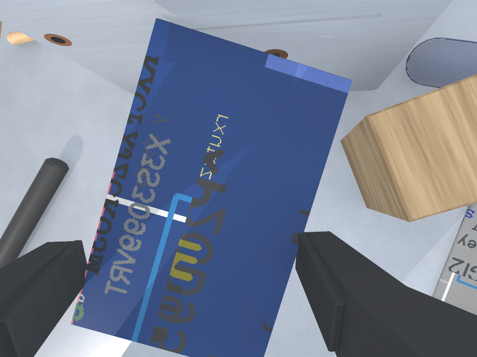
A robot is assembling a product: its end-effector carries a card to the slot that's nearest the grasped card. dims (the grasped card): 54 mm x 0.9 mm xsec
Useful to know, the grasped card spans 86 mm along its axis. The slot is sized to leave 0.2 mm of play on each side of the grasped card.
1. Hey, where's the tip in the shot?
(255, 49)
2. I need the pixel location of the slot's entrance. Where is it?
(269, 23)
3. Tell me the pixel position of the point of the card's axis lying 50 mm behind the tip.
(202, 228)
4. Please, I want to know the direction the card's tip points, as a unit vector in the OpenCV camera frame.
[0.29, -0.96, -0.05]
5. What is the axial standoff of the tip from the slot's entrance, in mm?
7.6 mm
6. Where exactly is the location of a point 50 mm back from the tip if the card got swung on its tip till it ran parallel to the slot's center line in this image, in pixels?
(245, 239)
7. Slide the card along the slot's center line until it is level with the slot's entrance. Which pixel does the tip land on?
(257, 21)
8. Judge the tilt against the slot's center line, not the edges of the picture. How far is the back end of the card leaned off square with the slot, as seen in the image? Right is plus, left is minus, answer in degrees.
-14°
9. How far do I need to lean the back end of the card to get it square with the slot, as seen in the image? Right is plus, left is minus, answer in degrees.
14°
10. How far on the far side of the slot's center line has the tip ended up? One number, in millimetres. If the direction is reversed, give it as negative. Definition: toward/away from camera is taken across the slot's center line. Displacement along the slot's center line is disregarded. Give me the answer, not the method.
-1.2
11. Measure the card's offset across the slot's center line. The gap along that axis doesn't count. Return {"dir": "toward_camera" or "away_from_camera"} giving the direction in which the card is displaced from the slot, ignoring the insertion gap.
{"dir": "toward_camera"}
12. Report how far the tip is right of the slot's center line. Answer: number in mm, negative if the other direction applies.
-3.4
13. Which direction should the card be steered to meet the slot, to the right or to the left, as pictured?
It should be steered to the right.
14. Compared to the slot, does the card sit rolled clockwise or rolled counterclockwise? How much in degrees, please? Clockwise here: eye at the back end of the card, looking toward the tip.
clockwise, 15 degrees
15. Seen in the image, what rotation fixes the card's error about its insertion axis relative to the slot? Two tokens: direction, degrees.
anticlockwise 15
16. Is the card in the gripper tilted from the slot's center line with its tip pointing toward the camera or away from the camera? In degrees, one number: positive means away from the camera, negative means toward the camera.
-3
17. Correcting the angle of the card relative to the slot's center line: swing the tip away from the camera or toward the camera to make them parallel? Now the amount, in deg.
away, 3 degrees
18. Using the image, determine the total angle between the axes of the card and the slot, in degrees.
14 degrees
